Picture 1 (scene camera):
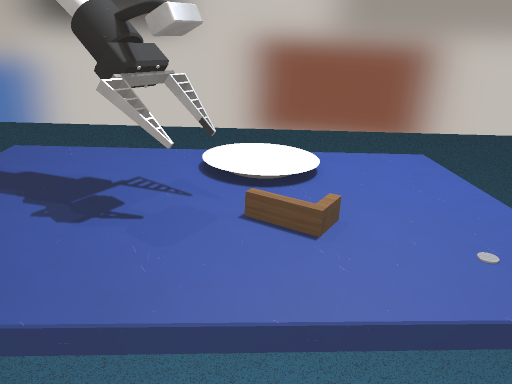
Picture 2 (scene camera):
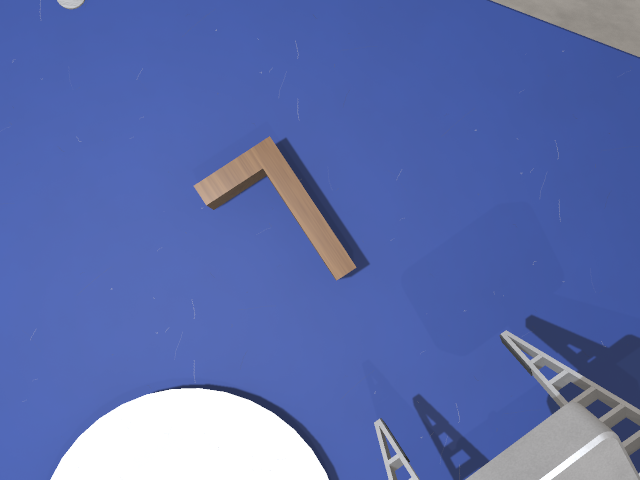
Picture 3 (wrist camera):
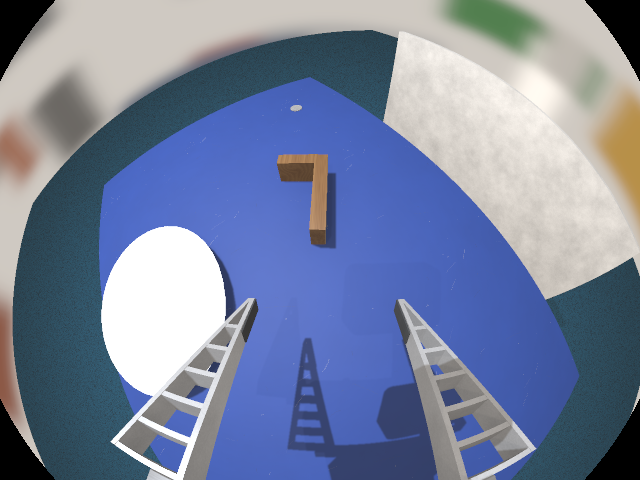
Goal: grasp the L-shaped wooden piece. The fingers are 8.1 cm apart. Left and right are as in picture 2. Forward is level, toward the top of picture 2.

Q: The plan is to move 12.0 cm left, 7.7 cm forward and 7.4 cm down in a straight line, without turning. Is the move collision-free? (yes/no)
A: no
